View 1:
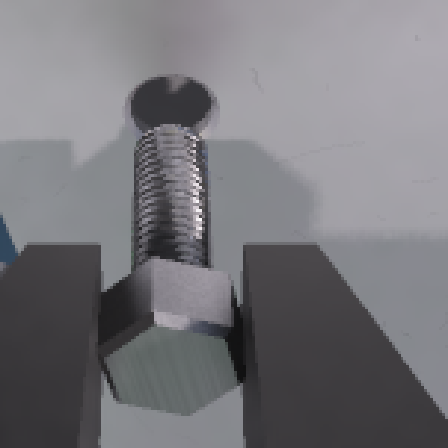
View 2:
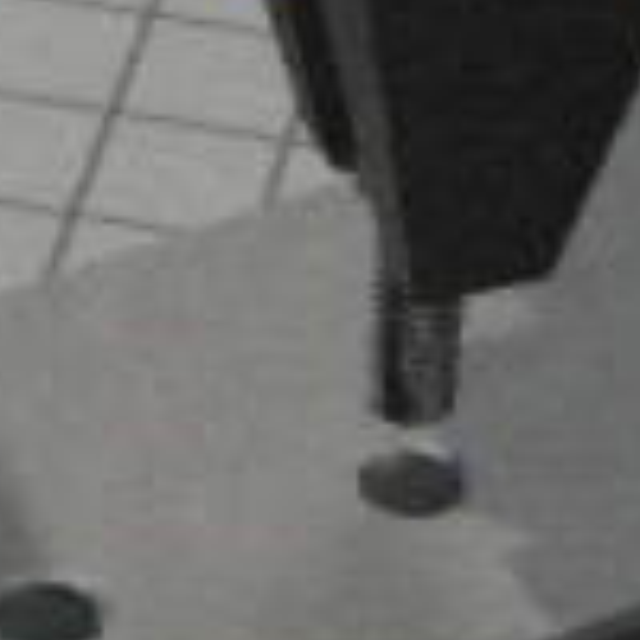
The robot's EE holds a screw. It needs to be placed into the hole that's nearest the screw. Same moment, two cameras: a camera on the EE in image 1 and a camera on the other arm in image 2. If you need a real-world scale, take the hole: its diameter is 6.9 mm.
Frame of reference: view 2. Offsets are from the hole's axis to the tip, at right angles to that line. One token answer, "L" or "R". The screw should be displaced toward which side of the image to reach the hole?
R
